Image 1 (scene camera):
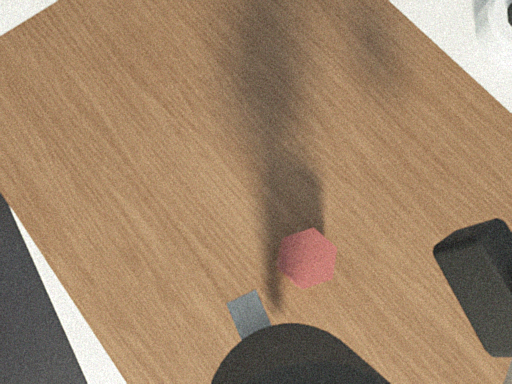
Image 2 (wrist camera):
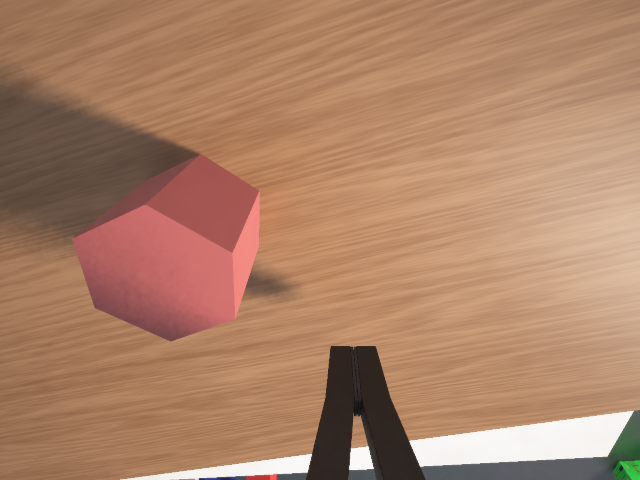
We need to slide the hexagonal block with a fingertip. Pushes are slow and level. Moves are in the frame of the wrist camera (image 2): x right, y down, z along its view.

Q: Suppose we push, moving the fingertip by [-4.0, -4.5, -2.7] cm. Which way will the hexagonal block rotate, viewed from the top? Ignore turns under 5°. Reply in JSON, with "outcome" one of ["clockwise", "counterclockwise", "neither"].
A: {"outcome": "counterclockwise"}
